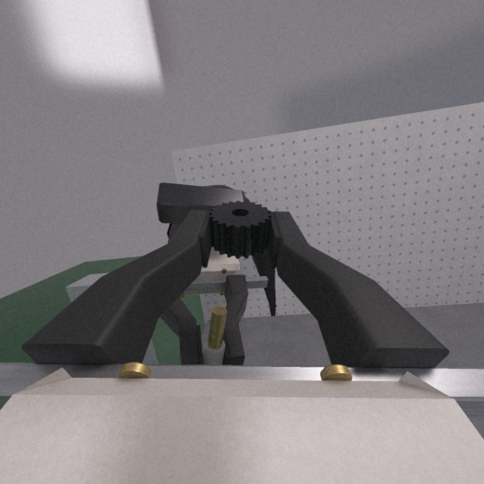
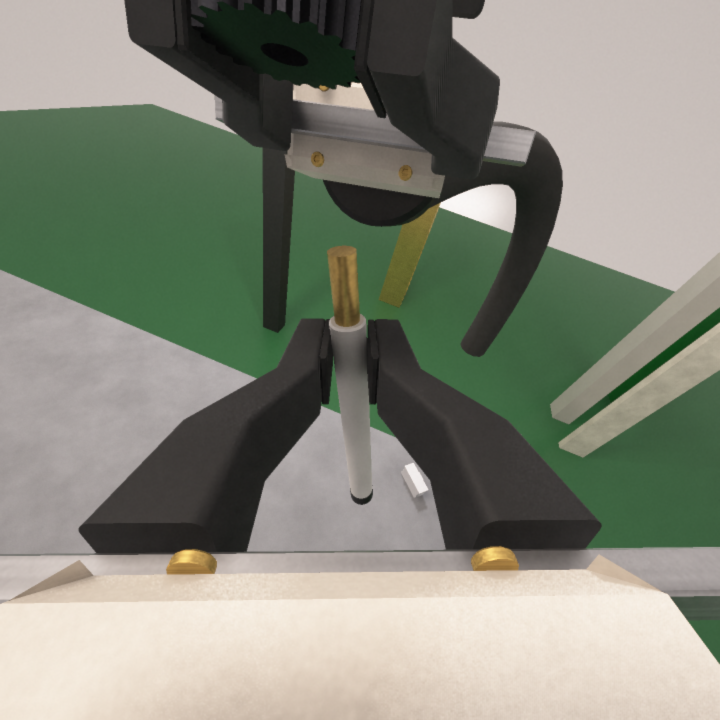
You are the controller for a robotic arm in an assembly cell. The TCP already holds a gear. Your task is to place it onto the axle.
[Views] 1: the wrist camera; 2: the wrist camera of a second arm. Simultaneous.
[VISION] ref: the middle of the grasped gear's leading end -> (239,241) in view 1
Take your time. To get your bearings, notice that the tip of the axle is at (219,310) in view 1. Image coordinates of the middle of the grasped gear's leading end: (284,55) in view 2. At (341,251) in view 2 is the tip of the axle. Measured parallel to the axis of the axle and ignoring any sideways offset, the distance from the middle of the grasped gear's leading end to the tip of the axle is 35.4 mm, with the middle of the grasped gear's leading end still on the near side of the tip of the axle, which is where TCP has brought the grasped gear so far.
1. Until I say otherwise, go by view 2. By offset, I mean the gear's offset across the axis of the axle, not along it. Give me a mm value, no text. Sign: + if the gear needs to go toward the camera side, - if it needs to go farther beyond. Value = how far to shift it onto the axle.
-4.8
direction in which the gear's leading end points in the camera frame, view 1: [-0.02, 0.84, 0.55]
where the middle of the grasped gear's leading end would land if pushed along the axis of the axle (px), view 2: (314,260)
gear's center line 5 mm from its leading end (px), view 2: (286,14)
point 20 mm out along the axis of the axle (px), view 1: (224,274)
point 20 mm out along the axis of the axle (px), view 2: (334,157)
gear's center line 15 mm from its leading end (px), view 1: (240,213)
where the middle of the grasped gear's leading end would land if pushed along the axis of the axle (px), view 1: (229,304)

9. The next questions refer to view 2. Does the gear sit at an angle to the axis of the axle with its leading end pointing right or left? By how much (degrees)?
left, 13°

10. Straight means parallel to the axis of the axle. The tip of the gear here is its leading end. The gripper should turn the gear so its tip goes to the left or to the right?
So the tip goes to the right.

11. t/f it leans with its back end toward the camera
false

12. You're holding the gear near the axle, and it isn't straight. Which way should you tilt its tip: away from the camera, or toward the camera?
away

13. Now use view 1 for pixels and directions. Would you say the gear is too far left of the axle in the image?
No

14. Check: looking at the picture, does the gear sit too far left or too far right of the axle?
Too far right
